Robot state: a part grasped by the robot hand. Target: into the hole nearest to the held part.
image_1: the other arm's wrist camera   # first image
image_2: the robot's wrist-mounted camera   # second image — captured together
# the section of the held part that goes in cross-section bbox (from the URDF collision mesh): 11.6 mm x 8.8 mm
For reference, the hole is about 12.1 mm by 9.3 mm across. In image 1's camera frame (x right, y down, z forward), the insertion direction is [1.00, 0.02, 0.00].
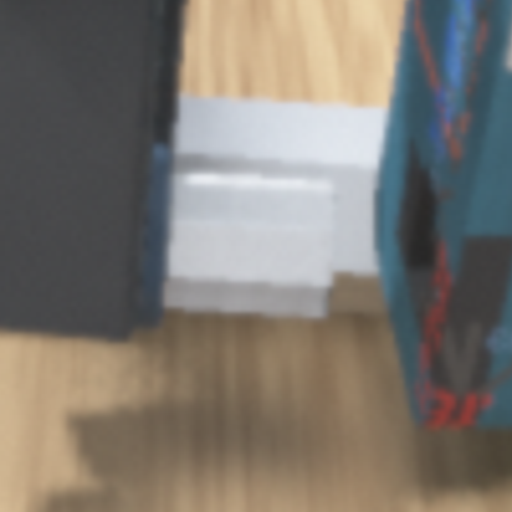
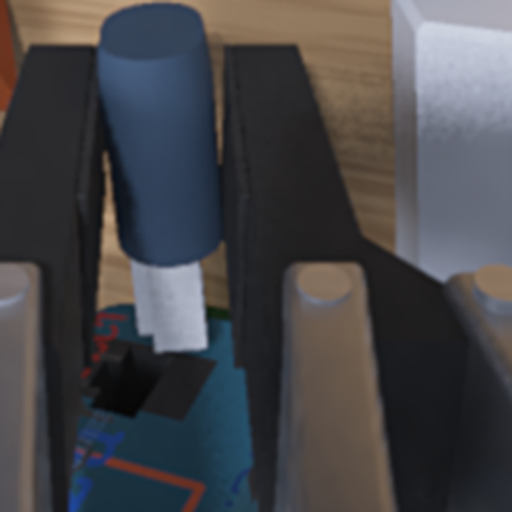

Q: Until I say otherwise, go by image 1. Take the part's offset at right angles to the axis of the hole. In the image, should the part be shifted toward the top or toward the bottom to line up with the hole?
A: Toward the top
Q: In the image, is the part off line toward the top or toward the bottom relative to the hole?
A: Toward the bottom
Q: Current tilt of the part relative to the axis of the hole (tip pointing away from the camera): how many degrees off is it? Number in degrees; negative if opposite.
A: -5
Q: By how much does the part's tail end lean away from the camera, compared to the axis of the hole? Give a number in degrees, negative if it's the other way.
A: 5
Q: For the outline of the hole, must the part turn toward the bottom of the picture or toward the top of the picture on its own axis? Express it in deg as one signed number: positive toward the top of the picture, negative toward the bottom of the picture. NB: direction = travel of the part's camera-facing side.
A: -27
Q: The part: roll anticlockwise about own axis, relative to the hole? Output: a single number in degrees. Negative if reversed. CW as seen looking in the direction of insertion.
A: 27
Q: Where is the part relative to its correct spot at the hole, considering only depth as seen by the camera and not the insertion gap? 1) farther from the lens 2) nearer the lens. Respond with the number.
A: 1
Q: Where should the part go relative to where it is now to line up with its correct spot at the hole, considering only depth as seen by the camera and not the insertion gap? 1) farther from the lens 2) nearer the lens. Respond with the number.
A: 2
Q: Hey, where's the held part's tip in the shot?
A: (329, 249)
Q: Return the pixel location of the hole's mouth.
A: (421, 237)
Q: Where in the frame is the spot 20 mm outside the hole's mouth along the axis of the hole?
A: (195, 233)
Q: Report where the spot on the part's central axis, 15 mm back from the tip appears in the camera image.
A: (167, 239)
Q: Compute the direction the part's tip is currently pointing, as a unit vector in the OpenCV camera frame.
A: [1.00, 0.06, -0.08]
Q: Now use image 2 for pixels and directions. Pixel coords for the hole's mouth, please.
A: (132, 380)
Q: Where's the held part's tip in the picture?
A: (180, 320)
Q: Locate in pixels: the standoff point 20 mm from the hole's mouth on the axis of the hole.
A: (104, 258)
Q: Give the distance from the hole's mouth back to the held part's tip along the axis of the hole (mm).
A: 6.7 mm
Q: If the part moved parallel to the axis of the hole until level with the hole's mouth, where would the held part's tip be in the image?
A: (189, 359)
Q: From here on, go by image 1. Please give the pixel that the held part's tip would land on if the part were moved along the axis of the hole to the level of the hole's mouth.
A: (402, 250)
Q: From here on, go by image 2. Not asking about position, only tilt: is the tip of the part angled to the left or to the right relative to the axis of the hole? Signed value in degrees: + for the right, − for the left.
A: -5
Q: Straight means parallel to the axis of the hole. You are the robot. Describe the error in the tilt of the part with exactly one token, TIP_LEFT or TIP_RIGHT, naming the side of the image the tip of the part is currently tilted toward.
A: TIP_LEFT
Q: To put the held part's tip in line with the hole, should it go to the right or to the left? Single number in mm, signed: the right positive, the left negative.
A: -8.0
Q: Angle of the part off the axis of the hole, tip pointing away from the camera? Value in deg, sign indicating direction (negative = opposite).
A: 2
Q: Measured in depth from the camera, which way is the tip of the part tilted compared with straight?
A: Away from the camera
